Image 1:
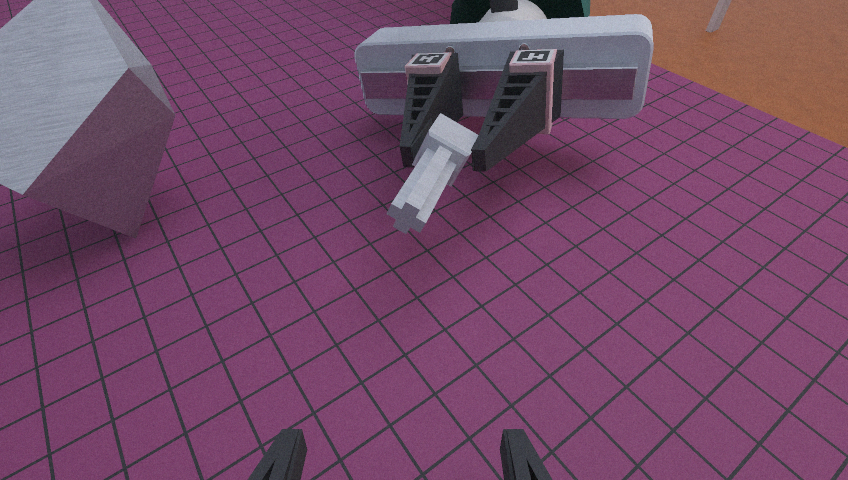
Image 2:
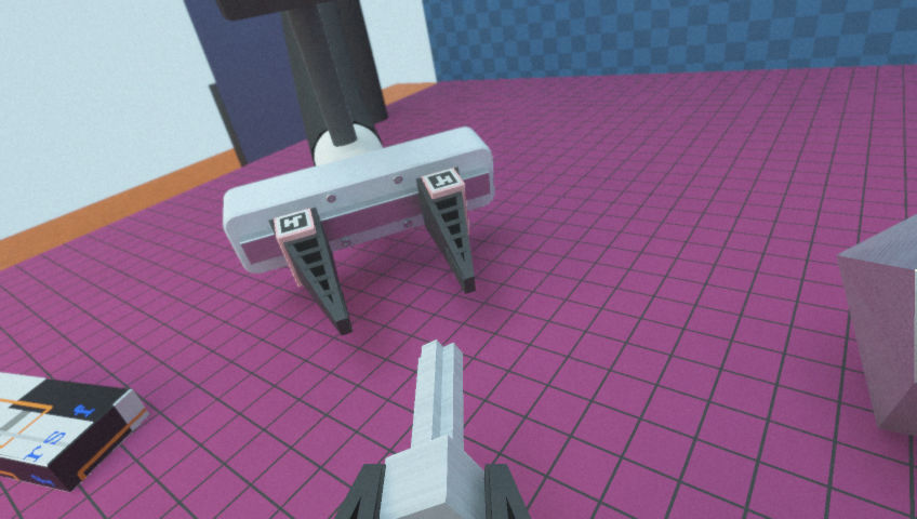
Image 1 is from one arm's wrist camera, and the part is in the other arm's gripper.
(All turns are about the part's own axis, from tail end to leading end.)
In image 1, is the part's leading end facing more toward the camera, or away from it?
toward
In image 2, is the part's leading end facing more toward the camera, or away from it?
away
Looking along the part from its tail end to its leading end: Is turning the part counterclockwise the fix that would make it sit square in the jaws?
no
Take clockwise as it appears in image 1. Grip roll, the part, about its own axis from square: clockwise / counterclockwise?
clockwise
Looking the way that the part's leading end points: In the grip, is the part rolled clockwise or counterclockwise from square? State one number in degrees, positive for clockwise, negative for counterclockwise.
-31.4
